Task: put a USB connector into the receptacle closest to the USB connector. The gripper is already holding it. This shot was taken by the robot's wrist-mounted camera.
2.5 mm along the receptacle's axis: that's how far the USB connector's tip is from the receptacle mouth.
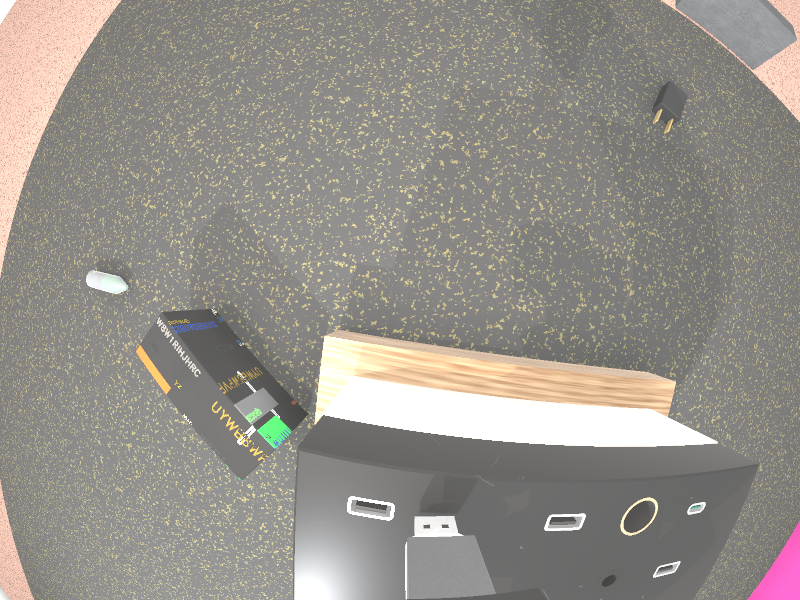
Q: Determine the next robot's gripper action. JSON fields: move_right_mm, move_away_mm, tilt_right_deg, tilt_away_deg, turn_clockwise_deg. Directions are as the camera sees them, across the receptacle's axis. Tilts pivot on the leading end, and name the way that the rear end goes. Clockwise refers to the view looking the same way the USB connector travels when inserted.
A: {"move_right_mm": -19.4, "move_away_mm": -1.6, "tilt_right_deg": -2, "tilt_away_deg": 1, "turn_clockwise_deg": 8}

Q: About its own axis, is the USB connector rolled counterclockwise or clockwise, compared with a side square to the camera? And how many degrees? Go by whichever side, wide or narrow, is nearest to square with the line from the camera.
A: 9° clockwise
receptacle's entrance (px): x=370, y=508
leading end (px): x=434, y=521
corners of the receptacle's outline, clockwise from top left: x=351, y=498, x=391, y=505, x=389, y=517, x=350, y=511
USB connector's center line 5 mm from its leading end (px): x=435, y=530
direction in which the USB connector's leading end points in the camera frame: [-0.01, 0.00, 1.00]
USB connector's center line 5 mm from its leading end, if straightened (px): x=434, y=531
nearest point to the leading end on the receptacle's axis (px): x=369, y=513
